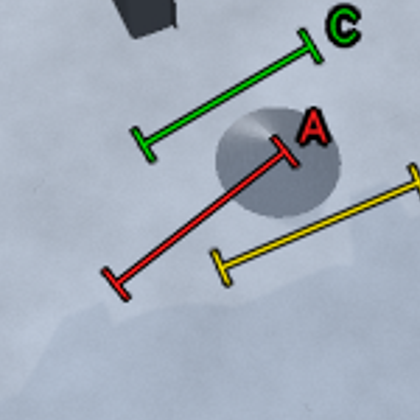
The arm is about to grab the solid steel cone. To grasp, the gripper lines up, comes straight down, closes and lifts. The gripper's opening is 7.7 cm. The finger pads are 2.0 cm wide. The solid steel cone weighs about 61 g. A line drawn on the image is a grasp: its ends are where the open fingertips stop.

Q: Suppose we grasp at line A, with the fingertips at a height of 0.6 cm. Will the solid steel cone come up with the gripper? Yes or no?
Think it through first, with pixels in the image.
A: Open fingertips: (115, 284) and (285, 151)
Way in: a finger hits the solid steel cone at (283, 140).
Answer: No
